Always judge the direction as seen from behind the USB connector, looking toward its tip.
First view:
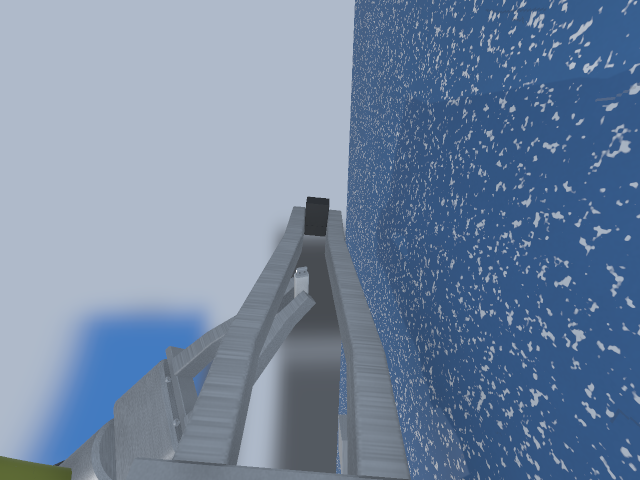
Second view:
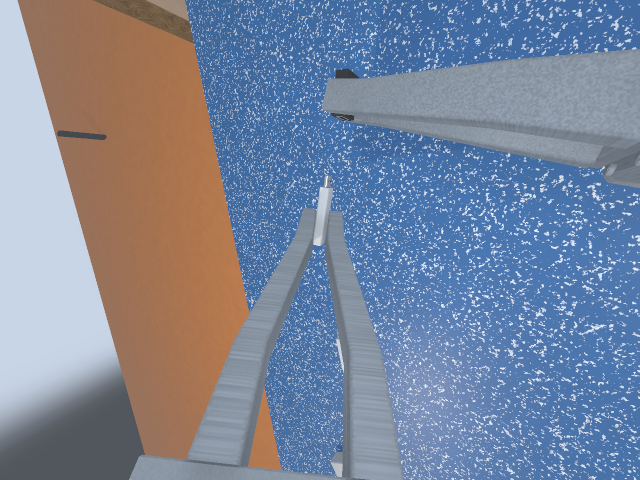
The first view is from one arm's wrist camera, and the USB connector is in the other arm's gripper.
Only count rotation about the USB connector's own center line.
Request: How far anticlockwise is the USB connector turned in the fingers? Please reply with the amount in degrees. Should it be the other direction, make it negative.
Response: 17
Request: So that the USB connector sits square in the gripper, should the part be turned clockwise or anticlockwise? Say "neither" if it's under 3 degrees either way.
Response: Clockwise
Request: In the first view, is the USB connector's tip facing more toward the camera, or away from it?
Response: Toward
